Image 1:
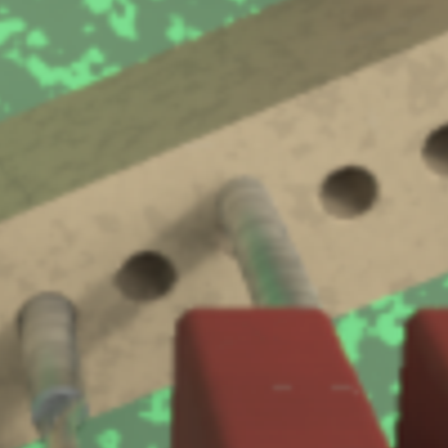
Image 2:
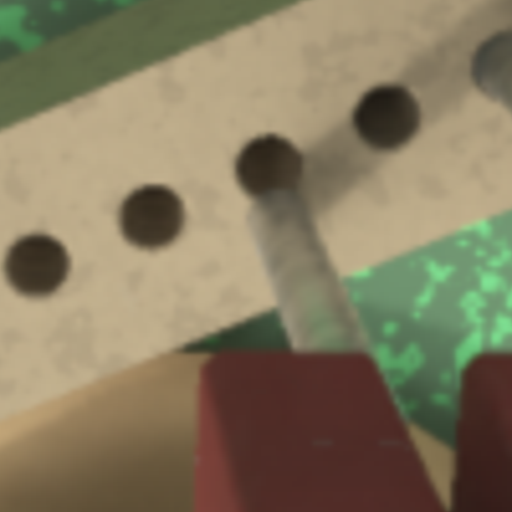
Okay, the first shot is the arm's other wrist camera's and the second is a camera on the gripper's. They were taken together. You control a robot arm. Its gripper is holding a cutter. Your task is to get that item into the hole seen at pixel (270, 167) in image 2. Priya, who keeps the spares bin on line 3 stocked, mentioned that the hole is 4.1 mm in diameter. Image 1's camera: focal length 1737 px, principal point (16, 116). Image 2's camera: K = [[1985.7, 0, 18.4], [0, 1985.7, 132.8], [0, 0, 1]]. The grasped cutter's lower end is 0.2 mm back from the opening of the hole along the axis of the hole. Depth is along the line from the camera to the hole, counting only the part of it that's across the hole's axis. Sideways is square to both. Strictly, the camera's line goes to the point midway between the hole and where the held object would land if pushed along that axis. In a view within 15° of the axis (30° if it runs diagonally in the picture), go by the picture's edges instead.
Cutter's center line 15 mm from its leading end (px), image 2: (318, 313)
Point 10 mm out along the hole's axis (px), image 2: (292, 216)
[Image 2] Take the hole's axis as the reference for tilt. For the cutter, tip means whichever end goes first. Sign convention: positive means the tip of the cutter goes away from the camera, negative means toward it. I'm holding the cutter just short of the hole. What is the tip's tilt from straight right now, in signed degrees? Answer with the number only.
-3
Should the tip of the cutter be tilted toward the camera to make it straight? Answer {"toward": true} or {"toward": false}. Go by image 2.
{"toward": false}
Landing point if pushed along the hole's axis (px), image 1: (242, 198)
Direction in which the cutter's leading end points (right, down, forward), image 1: [-0.02, -0.31, 0.95]
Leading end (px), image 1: (242, 199)
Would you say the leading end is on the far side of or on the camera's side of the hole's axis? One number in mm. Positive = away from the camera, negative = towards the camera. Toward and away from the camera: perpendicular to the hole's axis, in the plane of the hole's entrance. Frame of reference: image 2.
3.0
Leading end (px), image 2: (277, 216)
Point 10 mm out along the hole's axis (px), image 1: (272, 301)
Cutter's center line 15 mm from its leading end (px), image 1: (278, 285)
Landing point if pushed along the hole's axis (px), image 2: (276, 214)
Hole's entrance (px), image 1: (246, 237)
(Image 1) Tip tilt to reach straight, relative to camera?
3° toward the camera.
